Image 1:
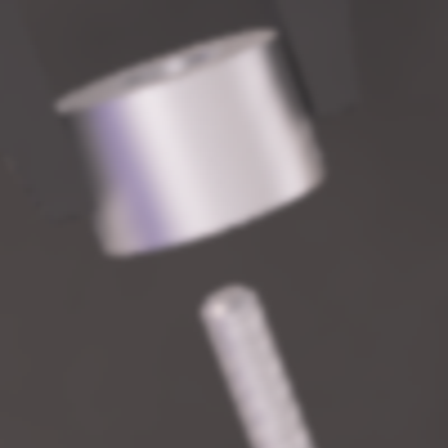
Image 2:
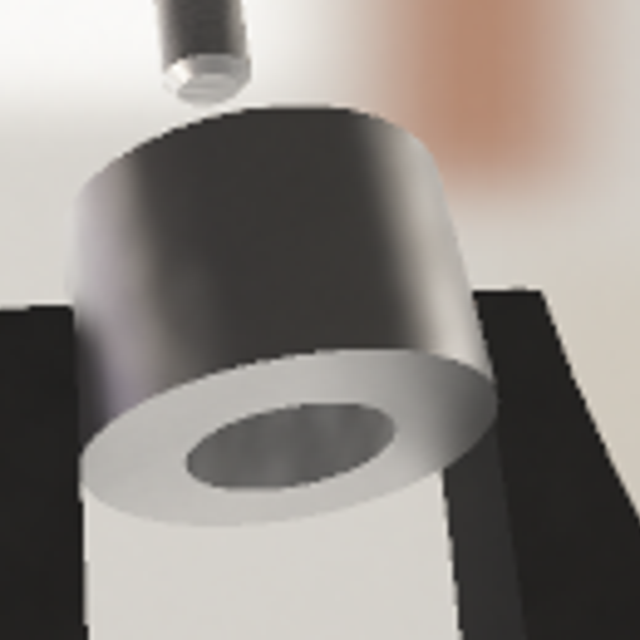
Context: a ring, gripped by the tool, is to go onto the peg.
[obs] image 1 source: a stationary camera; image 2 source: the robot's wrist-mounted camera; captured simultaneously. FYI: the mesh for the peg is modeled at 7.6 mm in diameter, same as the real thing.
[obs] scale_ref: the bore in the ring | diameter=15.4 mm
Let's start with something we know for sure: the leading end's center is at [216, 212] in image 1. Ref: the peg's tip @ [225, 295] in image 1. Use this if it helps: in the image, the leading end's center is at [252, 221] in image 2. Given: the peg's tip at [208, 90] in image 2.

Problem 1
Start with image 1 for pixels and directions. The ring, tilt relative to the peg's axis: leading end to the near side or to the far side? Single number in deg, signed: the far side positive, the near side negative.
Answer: -8

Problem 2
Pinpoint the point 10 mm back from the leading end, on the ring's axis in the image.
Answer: [189, 141]

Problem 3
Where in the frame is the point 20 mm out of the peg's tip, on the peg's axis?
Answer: [174, 159]

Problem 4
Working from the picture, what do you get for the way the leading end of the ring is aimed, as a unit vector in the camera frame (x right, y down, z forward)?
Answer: [0.30, 0.92, 0.24]

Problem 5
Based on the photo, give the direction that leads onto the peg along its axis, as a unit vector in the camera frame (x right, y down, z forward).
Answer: [0.27, 0.89, 0.37]

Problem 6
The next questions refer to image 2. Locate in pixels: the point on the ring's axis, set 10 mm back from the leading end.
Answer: [271, 331]

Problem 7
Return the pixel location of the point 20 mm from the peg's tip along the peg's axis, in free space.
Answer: [232, 317]

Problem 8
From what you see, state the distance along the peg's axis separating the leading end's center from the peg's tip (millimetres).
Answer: 11.5

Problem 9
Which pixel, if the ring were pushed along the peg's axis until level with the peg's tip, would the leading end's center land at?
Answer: [236, 95]

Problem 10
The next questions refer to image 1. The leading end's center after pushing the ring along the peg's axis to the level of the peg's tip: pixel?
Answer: [245, 290]

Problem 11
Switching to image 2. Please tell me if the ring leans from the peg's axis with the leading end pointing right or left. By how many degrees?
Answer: 3° left

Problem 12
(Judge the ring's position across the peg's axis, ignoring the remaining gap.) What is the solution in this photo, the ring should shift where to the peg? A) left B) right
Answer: A

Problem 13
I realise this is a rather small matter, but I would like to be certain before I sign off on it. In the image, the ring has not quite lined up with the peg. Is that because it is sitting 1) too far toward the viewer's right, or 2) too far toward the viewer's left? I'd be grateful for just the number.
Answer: 1
